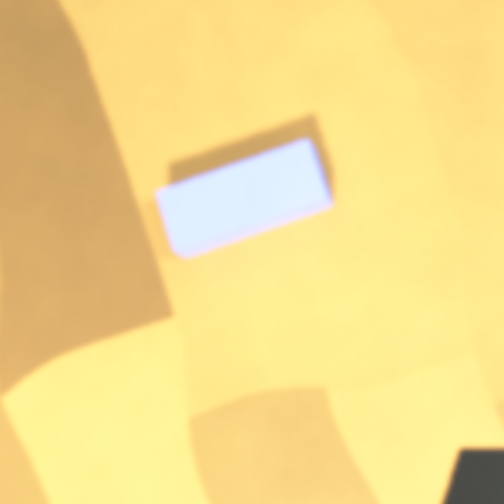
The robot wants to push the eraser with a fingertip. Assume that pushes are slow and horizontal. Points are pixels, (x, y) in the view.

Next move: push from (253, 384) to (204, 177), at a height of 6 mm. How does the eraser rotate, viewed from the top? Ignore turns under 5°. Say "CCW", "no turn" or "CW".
CW
